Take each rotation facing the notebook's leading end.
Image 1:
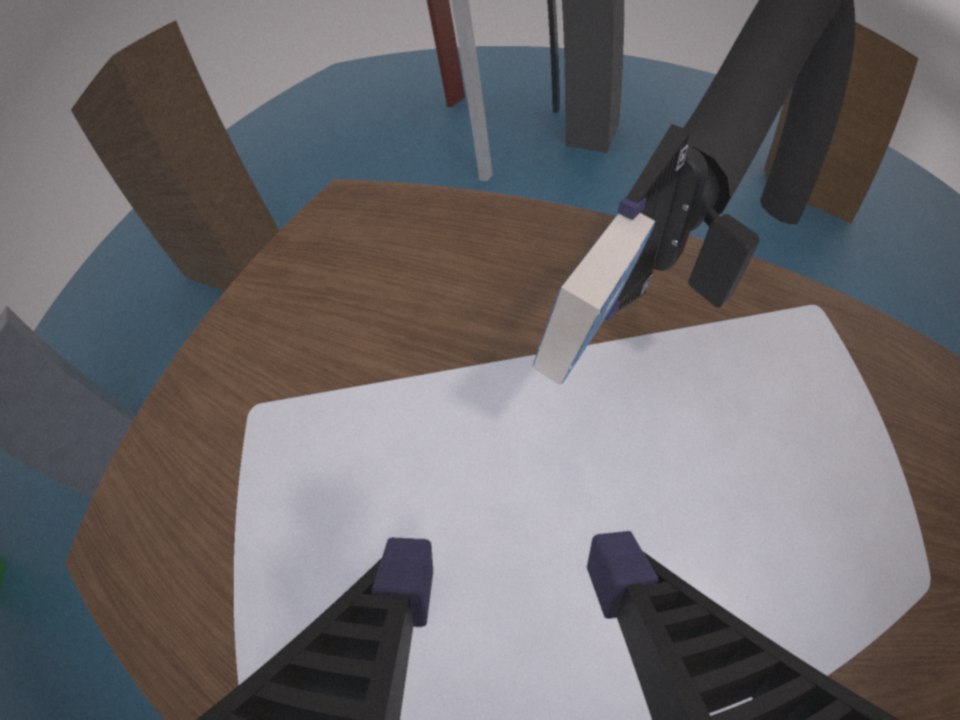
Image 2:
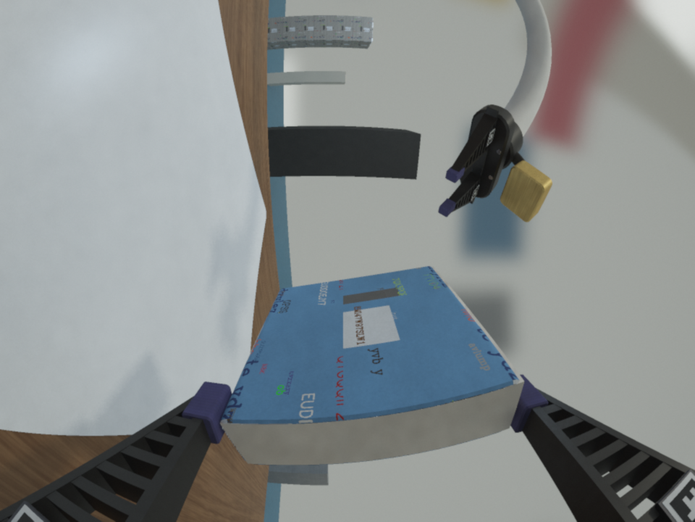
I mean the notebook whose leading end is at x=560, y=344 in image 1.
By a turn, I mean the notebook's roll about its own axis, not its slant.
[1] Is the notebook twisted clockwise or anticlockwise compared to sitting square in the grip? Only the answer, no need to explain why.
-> clockwise
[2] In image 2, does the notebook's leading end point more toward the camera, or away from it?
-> away
